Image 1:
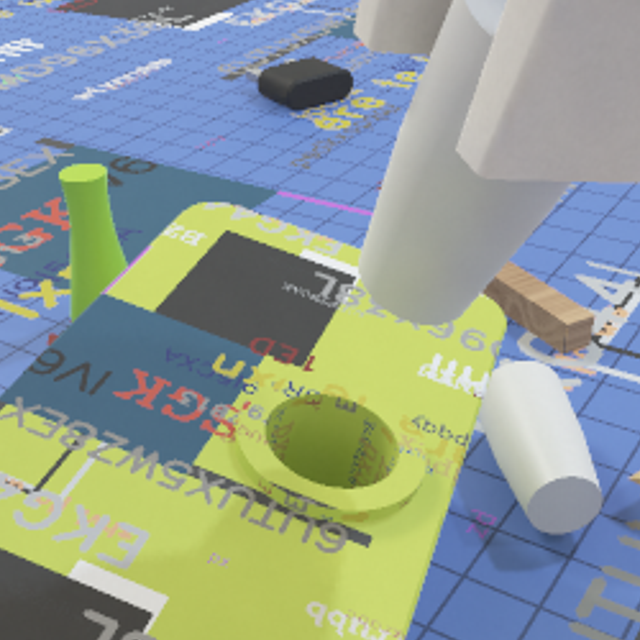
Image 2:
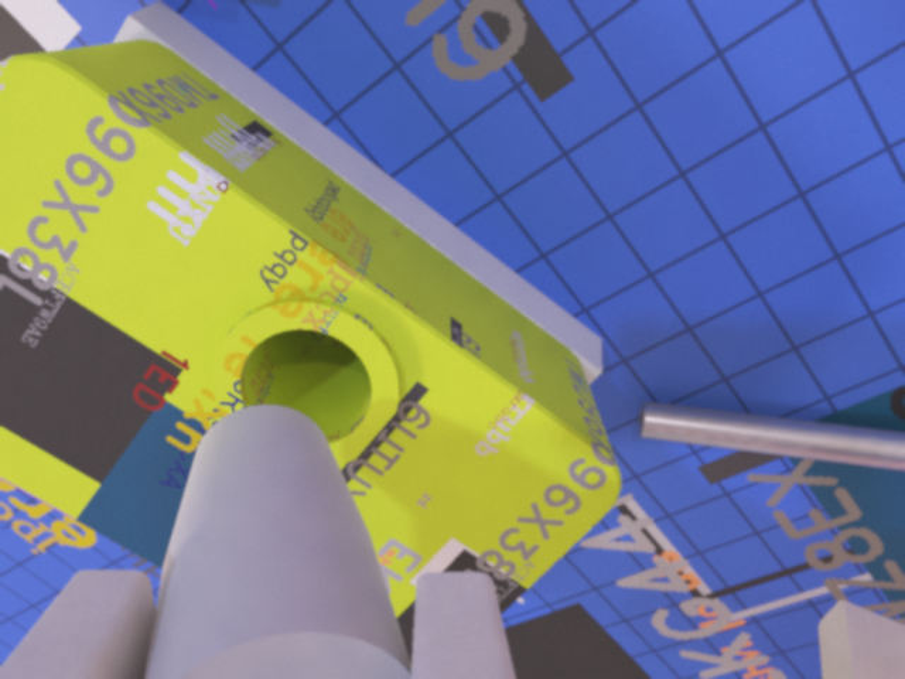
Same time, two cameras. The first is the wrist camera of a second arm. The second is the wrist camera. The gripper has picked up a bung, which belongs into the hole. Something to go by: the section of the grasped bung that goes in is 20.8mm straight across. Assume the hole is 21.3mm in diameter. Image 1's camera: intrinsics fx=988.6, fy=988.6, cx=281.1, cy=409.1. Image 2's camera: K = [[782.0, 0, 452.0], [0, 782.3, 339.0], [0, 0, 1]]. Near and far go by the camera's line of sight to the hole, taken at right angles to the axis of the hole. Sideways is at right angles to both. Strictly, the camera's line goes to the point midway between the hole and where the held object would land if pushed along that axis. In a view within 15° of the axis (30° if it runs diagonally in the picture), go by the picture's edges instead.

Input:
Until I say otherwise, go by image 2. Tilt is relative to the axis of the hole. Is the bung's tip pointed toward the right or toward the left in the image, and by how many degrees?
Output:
Toward the left, 13°

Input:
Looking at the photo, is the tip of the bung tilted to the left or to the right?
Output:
To the left.

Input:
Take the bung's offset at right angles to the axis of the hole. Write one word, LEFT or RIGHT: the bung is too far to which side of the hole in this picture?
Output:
LEFT

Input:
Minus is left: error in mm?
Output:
-1.8 mm

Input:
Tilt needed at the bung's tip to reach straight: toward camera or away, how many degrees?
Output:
Toward, 6°

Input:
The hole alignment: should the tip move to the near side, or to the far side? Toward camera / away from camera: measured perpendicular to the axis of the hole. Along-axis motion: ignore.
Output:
Far side

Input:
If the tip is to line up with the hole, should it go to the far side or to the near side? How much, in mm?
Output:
4.7 mm to the far side
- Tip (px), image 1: (414,278)
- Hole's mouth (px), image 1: (332,439)
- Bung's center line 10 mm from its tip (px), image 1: (443,227)
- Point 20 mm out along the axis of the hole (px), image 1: (363,336)
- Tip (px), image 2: (263,463)
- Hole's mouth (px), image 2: (305,389)
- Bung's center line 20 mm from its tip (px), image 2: (271,567)
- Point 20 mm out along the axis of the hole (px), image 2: (281,456)
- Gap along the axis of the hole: 29.9 mm
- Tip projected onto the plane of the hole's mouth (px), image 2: (304,361)
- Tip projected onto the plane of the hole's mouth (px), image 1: (362,437)

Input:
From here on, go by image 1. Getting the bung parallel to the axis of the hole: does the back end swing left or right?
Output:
Left

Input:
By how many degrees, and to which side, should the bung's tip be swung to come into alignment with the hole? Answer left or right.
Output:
8 degrees, right

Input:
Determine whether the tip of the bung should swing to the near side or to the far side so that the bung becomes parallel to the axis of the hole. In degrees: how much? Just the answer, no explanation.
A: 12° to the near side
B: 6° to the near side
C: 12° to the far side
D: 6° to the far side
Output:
A

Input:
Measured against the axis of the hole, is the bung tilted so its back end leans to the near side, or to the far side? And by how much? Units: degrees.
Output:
12° to the near side

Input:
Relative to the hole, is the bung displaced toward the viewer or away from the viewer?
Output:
Away from the viewer

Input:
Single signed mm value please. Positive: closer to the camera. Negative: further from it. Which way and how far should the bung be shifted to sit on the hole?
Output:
2.6
